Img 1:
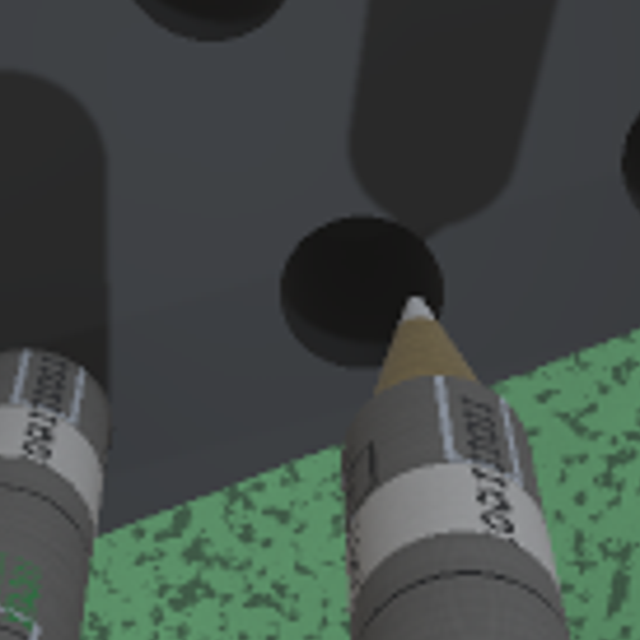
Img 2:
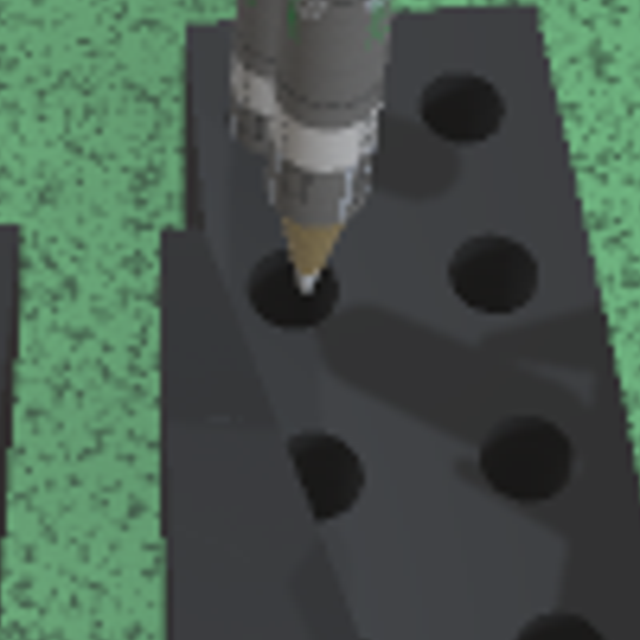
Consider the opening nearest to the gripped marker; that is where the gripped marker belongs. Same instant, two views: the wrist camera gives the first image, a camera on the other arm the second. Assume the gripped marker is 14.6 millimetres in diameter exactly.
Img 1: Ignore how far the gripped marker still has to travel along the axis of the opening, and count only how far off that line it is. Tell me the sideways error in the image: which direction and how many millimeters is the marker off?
Right, 4.6 mm

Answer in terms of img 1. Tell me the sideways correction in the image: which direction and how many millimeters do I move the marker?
Left, 4.6 mm

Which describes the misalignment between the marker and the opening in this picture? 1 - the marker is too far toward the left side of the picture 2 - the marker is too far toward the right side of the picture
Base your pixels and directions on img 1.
2

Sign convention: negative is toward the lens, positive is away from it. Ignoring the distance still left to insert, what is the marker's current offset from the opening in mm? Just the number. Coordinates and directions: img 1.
-2.3
